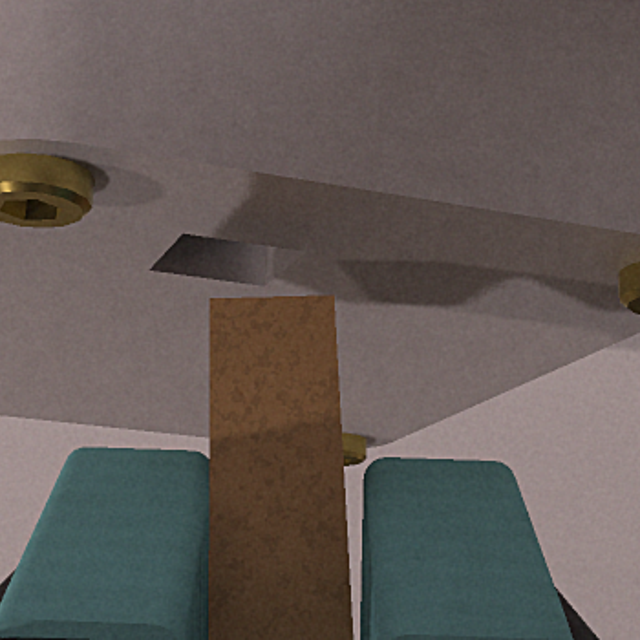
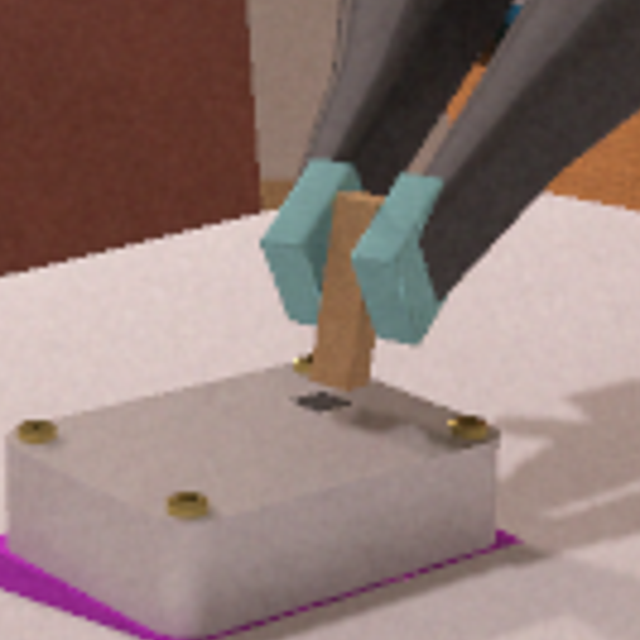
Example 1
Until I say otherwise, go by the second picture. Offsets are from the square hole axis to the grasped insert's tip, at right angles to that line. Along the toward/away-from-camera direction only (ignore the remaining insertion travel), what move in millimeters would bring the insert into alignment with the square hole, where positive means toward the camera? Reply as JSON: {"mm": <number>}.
{"mm": -1.2}
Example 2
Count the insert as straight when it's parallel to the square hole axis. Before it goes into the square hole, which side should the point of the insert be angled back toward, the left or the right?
It should be angled back toward the right.
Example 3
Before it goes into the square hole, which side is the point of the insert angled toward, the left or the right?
It's angled toward the left.
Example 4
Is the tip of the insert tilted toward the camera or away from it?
toward
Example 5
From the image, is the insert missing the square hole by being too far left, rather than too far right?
No
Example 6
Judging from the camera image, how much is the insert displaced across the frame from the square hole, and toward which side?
2.9 mm toward the right
